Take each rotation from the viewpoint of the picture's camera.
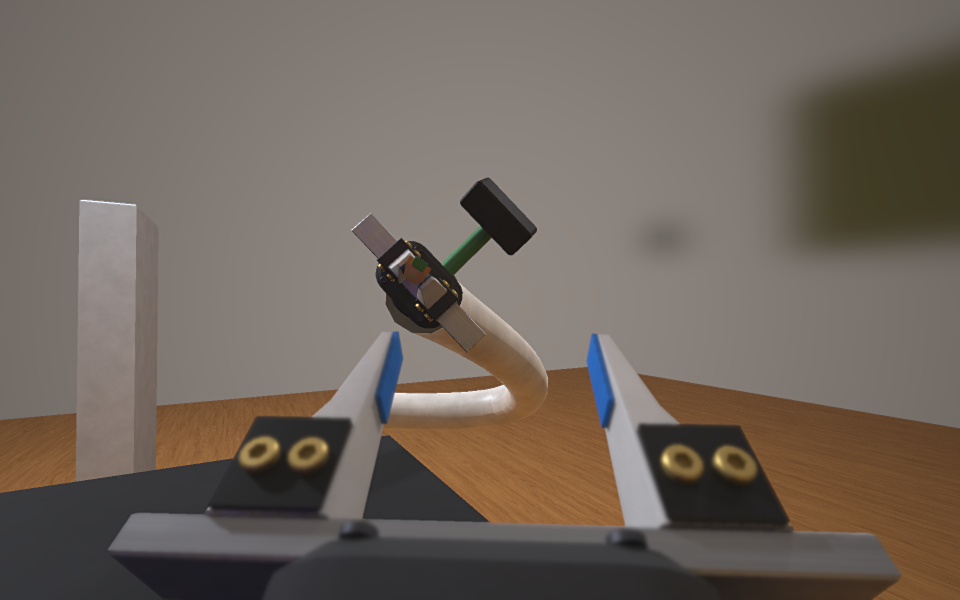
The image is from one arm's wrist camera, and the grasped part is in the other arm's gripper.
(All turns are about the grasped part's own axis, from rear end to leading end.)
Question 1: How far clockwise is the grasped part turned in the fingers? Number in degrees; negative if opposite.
-15.7
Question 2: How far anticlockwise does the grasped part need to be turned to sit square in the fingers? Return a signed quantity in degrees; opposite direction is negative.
-15.7
